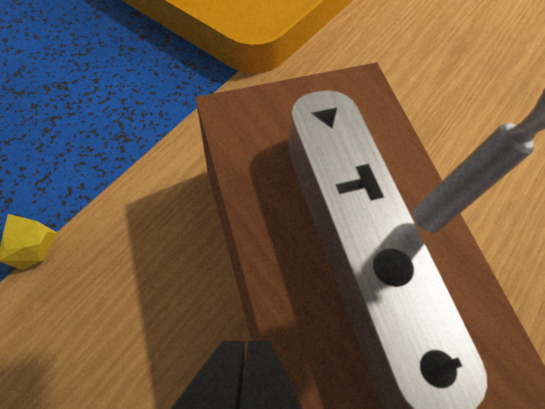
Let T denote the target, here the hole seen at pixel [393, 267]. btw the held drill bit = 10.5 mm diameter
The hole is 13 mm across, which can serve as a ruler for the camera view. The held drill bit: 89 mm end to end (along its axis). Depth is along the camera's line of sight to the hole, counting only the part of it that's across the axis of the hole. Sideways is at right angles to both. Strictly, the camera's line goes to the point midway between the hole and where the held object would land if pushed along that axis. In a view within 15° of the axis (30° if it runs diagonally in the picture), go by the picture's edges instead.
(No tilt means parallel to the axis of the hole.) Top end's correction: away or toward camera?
toward

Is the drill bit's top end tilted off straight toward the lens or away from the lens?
Away from the lens, 18 degrees.

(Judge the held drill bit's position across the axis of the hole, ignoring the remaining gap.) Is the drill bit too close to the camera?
No.

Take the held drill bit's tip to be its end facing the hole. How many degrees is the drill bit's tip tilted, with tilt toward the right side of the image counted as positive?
-12°

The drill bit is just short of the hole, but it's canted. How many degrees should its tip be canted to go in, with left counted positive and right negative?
-12°
